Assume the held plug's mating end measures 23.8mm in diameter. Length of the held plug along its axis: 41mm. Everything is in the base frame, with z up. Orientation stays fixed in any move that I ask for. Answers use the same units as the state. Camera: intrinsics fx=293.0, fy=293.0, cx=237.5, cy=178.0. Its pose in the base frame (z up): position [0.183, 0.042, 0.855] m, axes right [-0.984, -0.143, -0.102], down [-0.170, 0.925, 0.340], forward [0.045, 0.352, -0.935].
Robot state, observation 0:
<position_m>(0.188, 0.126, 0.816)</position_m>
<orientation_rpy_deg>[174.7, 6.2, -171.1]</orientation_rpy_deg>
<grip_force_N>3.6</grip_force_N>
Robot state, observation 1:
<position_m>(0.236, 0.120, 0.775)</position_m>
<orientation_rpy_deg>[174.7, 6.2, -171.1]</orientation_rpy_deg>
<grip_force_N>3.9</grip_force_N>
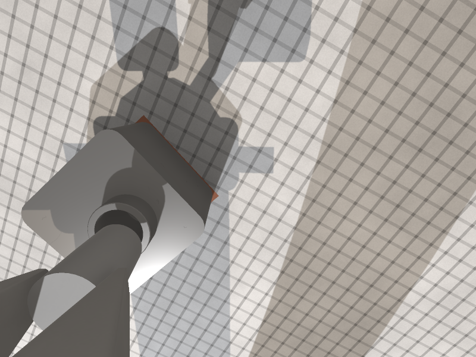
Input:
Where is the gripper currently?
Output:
(0.236, 0.120, 0.775)
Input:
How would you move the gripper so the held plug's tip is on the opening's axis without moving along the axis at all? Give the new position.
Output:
(0.241, 0.121, 0.776)
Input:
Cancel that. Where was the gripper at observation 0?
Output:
(0.188, 0.126, 0.816)
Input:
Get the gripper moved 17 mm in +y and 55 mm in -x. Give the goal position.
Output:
(0.181, 0.137, 0.775)
